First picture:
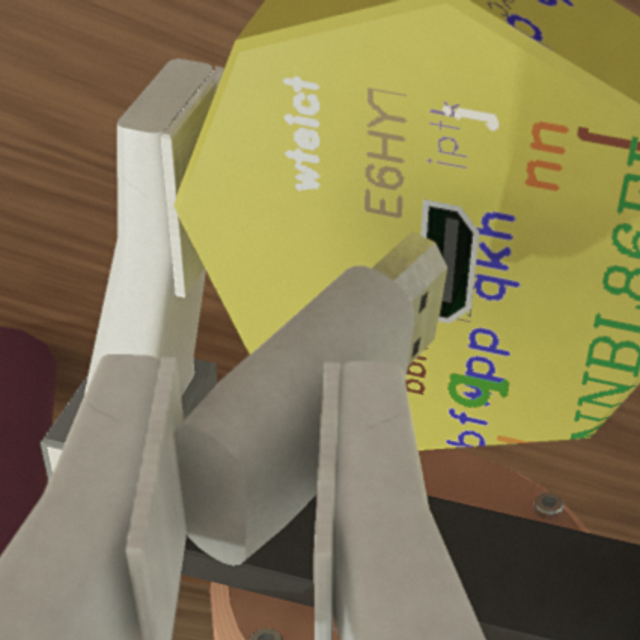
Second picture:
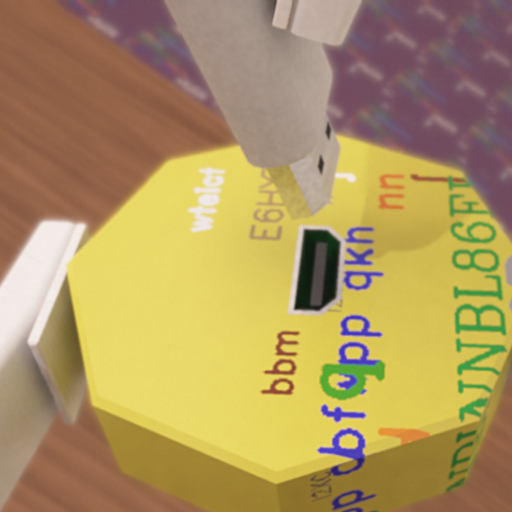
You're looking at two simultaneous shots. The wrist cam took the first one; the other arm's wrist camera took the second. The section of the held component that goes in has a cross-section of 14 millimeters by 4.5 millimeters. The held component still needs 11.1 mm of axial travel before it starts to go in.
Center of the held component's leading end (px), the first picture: (423,293)
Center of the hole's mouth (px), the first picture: (447,265)
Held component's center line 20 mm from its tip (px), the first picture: (309,403)
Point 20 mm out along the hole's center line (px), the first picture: (398,381)
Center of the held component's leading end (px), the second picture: (318,178)
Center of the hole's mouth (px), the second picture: (318,268)
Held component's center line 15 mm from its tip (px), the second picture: (272,72)
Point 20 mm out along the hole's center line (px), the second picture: (313,139)
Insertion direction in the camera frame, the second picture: [-0.01, 0.63, 0.77]
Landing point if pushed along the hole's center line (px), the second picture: (321,244)
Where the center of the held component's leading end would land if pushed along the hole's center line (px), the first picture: (450,232)

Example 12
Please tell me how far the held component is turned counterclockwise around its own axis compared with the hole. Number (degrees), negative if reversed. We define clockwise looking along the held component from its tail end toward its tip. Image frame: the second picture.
-5

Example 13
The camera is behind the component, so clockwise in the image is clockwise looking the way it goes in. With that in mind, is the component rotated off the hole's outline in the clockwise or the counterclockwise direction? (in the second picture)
It's rotated off in the clockwise direction.

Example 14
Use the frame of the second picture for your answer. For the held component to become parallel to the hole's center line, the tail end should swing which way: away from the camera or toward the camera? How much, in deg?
1° toward

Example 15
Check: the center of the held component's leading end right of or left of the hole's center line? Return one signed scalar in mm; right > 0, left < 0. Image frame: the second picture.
0.4

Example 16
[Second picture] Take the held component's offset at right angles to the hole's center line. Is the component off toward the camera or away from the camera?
away from the camera

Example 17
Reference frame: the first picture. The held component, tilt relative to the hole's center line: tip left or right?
Right

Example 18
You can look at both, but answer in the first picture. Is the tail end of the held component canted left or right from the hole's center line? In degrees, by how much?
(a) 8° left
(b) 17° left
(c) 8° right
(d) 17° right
b
